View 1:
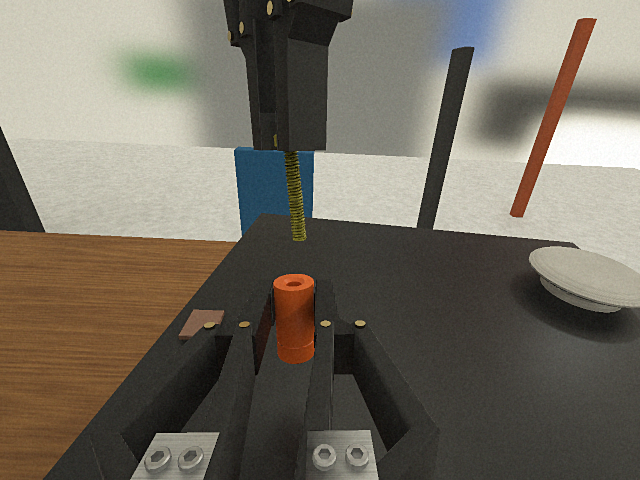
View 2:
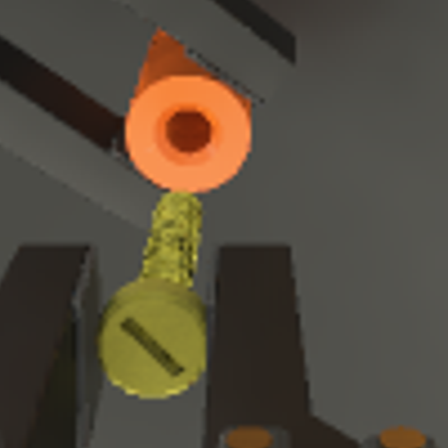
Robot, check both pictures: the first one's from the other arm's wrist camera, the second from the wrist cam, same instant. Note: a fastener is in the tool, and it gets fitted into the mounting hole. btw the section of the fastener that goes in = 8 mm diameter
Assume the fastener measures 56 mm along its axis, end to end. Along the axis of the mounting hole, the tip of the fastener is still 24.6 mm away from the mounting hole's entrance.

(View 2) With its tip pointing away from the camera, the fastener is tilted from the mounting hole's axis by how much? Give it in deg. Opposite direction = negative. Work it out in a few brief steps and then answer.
Tip at (179, 211)
50 mm back along its center line: (155, 330)
If it were straight, that would be at (155, 355)
The difference has a component of 24.8 px nearer to the camera
At about 6.54 px/mm, that's 24.8 / 6.54 = 3.8 mm
Its rear end leans asin(3.8 / 50) = 4° that way, so its tip points further from the camera
So: 4
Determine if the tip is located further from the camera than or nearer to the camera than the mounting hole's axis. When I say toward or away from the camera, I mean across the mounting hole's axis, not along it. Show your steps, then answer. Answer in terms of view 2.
View 2: tip at (179, 211), mounting hole at (188, 134)
View 1: tip at (299, 239), mounting hole at (293, 281)
Let g be the gap along the axis, d the offset away from view 2's camera, and s the offset to the right in view 2
s ≈ 0.9 mm
In view 2 it looks 13.0 mm out along the axis: 0.35 g + 0.94 d = 13.0
In view 1 it looks 23.4 mm out along the axis: 0.91 g + 0.15 d + 0.39 s = 23.4
Solving: g = 24.6 mm, d = 4.7 mm
So: Further
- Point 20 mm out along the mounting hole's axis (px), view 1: (292, 248)
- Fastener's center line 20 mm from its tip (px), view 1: (296, 203)
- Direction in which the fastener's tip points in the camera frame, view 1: [0.07, 0.94, 0.35]
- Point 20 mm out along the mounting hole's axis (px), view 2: (180, 174)
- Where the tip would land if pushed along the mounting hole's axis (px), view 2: (188, 159)
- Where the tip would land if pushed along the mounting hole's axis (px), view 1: (300, 279)
